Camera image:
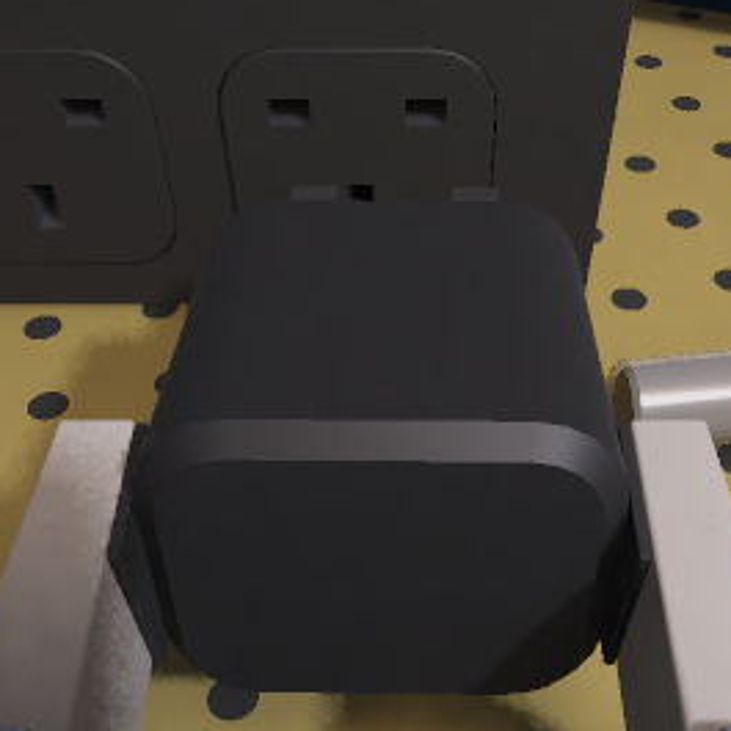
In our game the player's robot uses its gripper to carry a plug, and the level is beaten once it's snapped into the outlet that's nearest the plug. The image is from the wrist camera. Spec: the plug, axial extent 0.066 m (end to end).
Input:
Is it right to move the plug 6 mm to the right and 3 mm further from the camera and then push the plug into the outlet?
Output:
No. That move goes the wrong way. Tilt the plug's tail end 7.5 degrees further from the camera, pivoting on its tip. Shift the plug 6 mm to the left and 3 mm further from the camera. Then guide it straight in.
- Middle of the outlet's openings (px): [359, 166]
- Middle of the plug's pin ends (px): [396, 261]
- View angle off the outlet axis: 30.8 degrees
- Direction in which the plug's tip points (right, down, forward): [0.01, -0.69, 0.73]
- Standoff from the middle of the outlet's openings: 30 mm
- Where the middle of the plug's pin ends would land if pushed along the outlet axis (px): [397, 151]
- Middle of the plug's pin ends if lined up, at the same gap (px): [353, 277]
